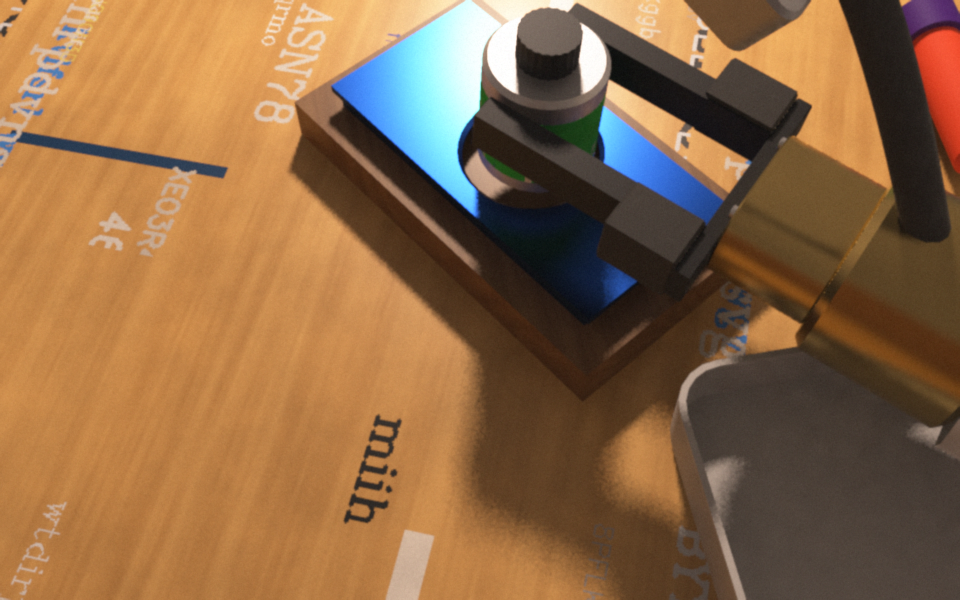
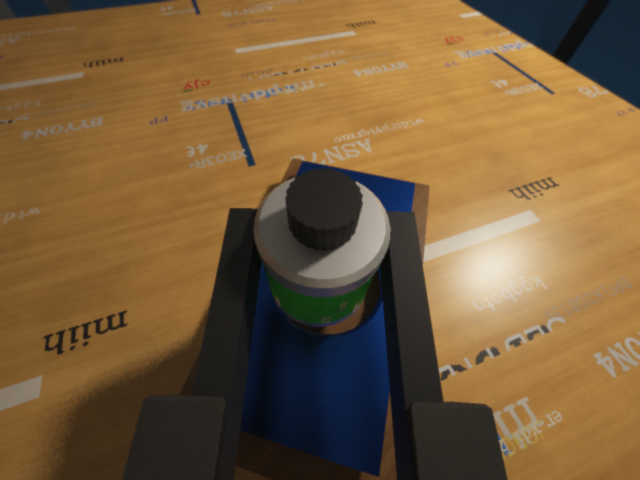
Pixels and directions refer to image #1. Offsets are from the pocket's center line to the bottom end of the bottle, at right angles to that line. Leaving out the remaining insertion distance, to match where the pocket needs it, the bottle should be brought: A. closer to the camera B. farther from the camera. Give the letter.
B
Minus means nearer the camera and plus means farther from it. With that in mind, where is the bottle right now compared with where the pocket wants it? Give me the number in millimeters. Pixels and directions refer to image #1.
-6.1 mm
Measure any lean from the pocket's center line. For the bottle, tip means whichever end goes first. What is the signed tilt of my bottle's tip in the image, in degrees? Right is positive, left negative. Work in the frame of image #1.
-3°
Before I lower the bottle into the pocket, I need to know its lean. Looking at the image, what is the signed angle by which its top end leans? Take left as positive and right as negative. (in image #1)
-3°
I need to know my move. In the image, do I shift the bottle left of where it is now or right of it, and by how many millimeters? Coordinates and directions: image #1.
Left of it, 1.7 mm
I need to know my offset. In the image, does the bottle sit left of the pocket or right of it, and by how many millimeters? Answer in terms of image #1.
Right of it, 1.7 mm
